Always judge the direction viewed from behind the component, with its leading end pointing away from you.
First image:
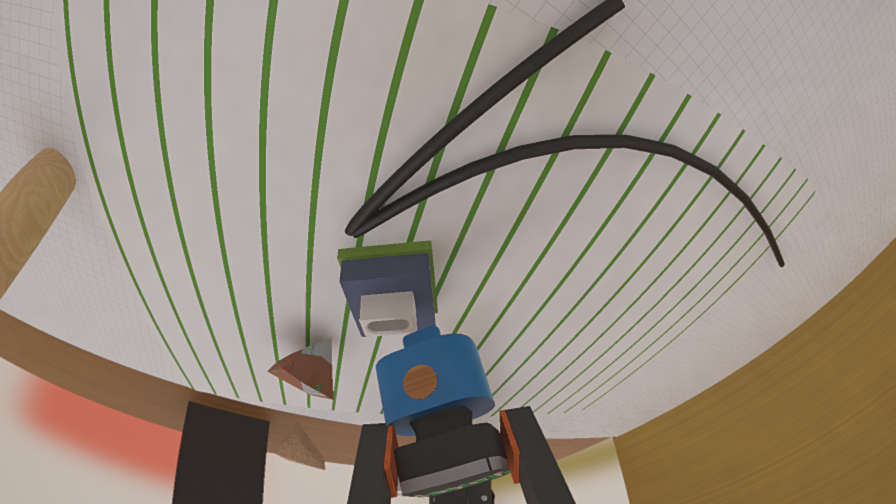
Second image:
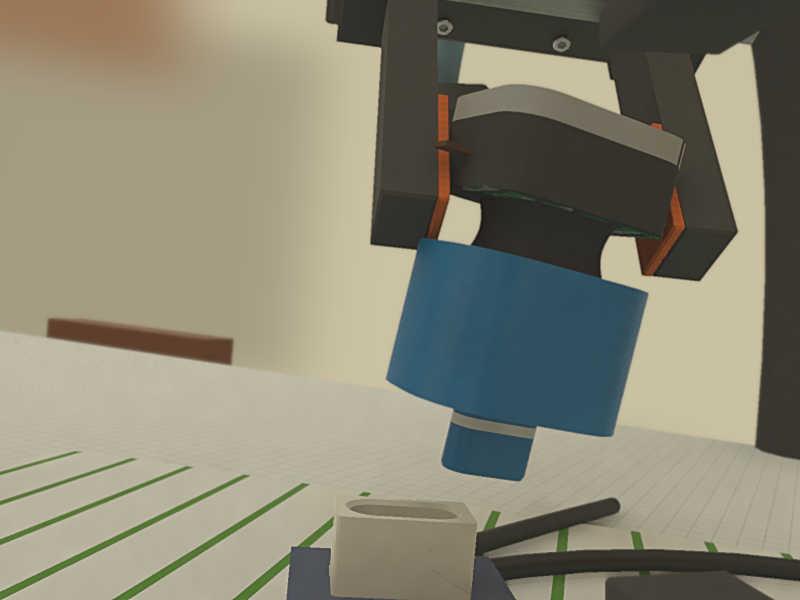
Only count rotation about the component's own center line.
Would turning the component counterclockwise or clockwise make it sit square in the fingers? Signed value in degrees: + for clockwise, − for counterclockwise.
16.9
